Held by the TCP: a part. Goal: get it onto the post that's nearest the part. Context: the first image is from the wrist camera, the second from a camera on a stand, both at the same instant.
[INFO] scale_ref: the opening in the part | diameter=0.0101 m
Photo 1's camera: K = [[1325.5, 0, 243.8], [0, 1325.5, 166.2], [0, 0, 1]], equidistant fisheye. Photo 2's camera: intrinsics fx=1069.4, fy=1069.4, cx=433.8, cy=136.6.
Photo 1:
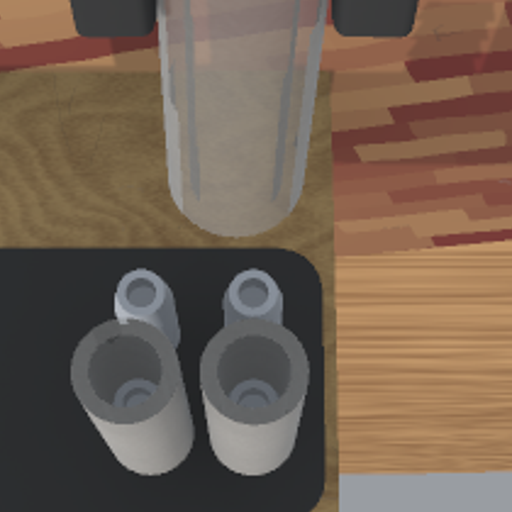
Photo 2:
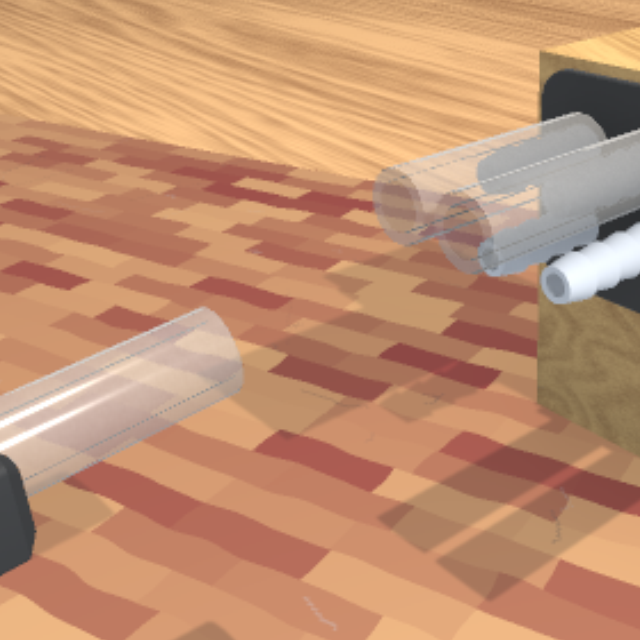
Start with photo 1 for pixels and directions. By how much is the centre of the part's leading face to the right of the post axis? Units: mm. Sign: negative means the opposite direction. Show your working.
Leading end at [235, 176], post at [253, 292]
Gap along the axis ≈ 63.3 mm
Pushed straight on, it lands at [239, 319]
Its miss has a component of 14.3 px to the left
Scale that way ≈ 6.44 px/mm
Offset = 14.3 / 6.44 = 2.2 mm
So: -2.2

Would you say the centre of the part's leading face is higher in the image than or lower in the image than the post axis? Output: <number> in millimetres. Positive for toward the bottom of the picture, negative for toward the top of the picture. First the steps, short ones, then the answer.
Leading end at [235, 176], post at [253, 292]
Gap along the axis ≈ 63.3 mm
Pushed straight on, it lands at [239, 319]
Its miss has a component of 26.8 px toward the bottom of the picture
Scale that way ≈ 6.21 px/mm
Offset = 26.8 / 6.21 = 4.3 mm
So: 4.3

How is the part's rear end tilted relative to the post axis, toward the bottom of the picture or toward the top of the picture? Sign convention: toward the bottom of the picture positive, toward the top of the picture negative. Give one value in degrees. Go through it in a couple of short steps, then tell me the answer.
Leading end at [235, 176]
30 mm back along its center line: [241, 29]
If it were straight, that would be at [233, 57]
The difference has a component of 29.0 px toward the top of the picture
At about 10.06 px/mm, that's 29.0 / 10.06 = 2.9 mm
Its rear end leans asin(2.9 / 30) = 6° that way, so its leading end points toward the bottom of the picture
So: -6

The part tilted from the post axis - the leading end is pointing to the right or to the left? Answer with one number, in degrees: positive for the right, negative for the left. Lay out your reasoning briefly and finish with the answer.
Leading end at [235, 176]
30 mm back along its center line: [241, 29]
If it were straight, that would be at [233, 57]
The difference has a component of 7.6 px to the right
At about 11.23 px/mm, that's 7.6 / 11.23 = 0.7 mm
Its rear end leans asin(0.7 / 30) = 1° that way, so its leading end points to the left
So: -1
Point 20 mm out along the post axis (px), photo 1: [254, 255]
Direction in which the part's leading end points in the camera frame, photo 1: [-0.02, 0.45, 0.89]
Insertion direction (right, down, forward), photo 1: [0.00, 0.36, 0.93]
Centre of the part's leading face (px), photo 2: [220, 349]
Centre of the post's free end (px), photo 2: [490, 259]
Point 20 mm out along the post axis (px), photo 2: [415, 288]
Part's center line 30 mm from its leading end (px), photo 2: [39, 434]
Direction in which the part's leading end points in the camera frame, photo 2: [0.76, -0.30, 0.58]
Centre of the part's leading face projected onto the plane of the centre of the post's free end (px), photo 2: [498, 242]
